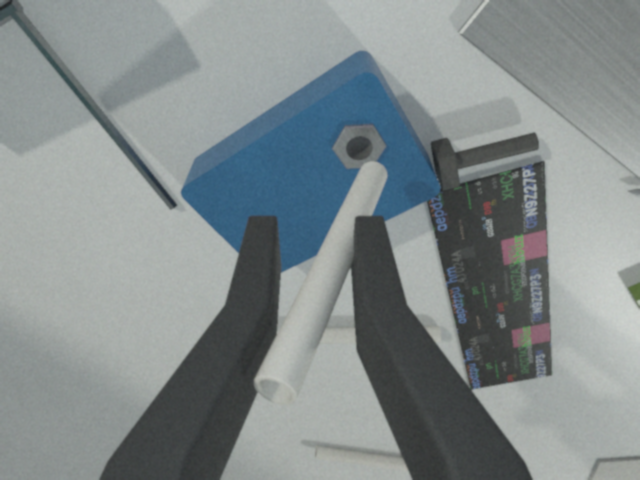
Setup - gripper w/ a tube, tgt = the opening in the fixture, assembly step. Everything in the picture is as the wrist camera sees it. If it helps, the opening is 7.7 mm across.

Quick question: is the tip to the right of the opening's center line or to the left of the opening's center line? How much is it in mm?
3 mm right
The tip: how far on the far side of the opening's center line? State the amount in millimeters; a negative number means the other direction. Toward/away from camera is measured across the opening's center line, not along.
+1
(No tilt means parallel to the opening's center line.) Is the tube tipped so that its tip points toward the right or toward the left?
Its tip points toward the right.
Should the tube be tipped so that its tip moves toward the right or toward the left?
Its tip should move toward the left.
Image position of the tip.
(373, 173)
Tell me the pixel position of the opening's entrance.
(359, 148)
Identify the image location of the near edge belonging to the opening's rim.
(357, 136)
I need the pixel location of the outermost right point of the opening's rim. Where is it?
(372, 146)
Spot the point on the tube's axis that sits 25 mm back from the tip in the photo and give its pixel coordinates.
(348, 229)
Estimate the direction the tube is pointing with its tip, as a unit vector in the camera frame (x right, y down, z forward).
[0.32, -0.61, 0.73]
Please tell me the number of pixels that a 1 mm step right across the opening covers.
3.5
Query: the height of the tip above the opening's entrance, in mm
14
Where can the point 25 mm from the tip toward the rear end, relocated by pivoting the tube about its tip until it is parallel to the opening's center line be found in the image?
(383, 232)
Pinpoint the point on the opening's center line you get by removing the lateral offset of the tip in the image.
(362, 173)
